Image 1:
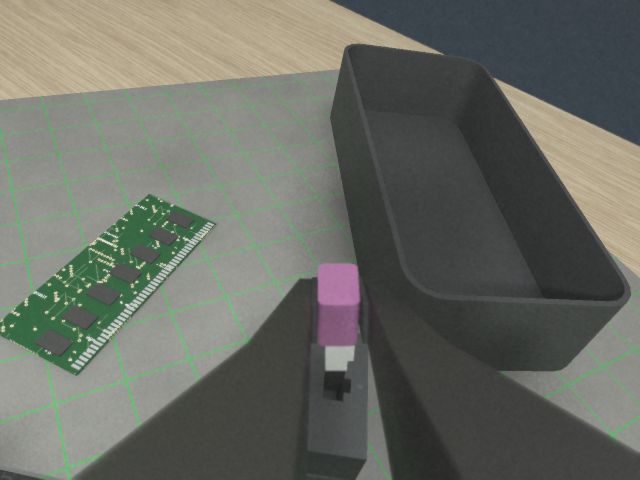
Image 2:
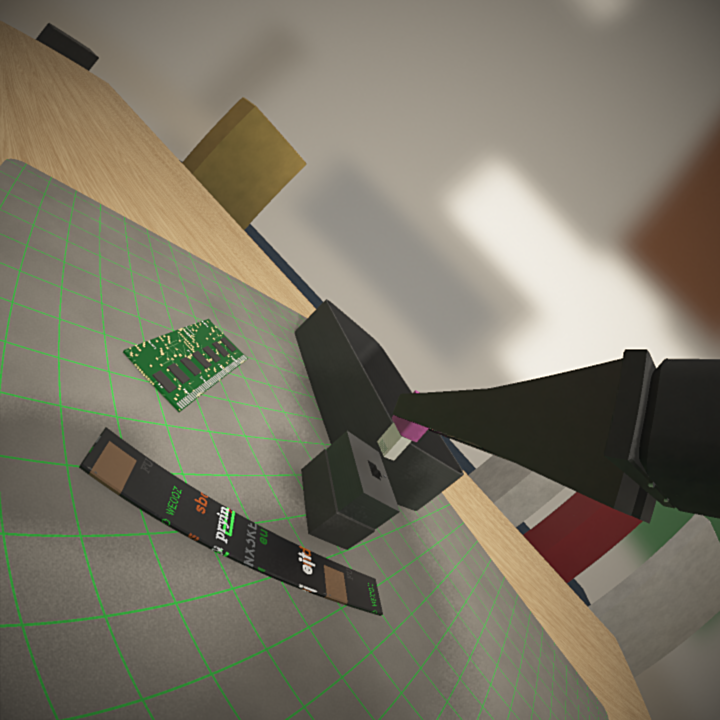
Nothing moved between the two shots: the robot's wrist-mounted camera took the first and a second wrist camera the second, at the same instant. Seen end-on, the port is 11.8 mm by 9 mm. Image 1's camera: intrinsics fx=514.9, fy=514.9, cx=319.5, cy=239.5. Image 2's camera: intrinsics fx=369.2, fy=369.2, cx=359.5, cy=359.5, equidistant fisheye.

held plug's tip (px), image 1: (335, 354)
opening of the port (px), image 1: (334, 383)
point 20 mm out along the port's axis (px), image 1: (346, 349)
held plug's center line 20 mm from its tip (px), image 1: (337, 315)
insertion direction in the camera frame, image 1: [-0.17, 0.70, 0.69]
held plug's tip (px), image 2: (385, 451)
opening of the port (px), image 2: (374, 470)
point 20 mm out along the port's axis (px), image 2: (403, 446)
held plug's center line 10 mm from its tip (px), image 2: (397, 437)
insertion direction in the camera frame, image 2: [-0.71, 0.68, 0.20]
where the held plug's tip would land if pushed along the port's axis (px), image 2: (370, 463)
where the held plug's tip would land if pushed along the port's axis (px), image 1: (329, 372)

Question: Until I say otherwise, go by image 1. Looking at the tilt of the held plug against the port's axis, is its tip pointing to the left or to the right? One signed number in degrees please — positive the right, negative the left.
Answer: 10

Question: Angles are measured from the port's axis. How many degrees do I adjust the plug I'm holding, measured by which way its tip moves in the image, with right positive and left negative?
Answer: -10°

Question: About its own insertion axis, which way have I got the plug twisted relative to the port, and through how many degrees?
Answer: Counterclockwise, through 4 degrees.

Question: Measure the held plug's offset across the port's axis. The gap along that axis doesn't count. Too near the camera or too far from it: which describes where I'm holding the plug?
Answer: Too far from it.

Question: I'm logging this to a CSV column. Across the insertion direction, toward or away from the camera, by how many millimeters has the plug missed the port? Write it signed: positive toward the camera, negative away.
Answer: -3.3

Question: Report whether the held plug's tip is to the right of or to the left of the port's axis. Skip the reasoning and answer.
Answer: left

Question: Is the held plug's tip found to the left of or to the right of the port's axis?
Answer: left
